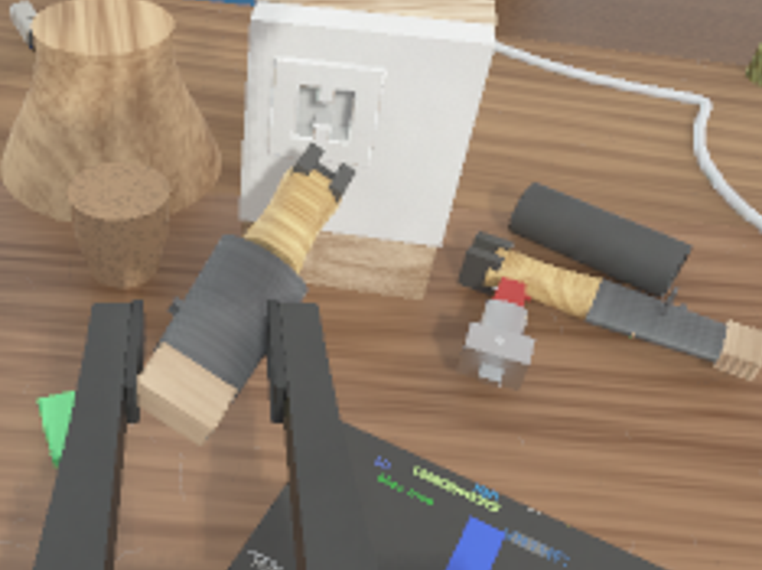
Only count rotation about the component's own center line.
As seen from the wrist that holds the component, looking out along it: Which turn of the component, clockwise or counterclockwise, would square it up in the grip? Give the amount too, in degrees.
Counterclockwise, 24°
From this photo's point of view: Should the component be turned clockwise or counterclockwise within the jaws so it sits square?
Counterclockwise
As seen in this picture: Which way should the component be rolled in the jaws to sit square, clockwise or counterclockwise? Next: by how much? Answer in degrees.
Counterclockwise, 24°
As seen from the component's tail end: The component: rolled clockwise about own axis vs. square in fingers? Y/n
Yes
